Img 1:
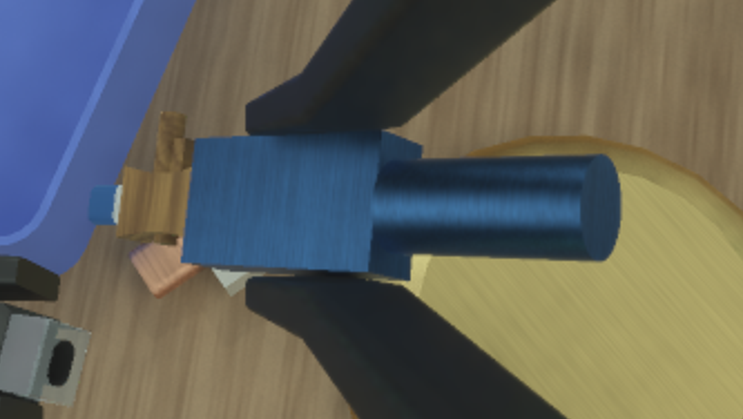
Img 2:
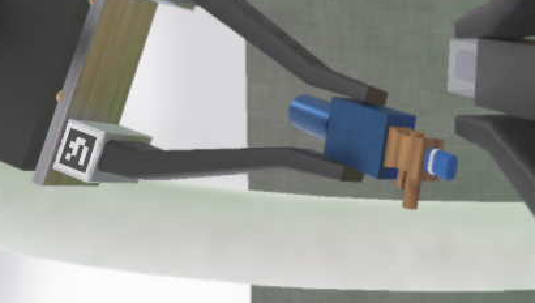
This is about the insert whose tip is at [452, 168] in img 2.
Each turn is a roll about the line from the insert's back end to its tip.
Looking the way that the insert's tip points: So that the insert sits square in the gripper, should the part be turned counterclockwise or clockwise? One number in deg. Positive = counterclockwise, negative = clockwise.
10
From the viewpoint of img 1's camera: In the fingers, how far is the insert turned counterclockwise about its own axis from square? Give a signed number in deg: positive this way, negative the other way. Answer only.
-10
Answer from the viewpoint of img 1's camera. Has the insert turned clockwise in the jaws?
yes
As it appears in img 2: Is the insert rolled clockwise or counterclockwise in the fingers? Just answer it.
counterclockwise
